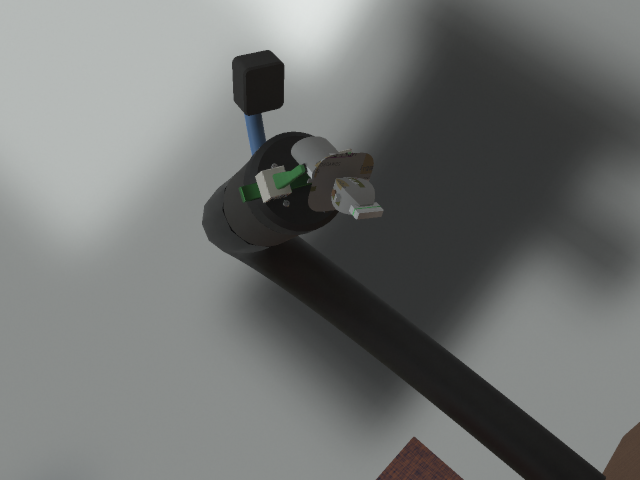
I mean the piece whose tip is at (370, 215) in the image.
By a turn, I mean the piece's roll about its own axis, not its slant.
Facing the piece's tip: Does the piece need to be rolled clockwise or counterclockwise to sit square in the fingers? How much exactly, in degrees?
Counterclockwise, 12°
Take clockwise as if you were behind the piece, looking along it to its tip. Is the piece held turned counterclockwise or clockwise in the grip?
Counterclockwise
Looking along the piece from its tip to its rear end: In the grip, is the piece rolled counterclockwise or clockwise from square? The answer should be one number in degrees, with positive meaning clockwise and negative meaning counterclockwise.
12
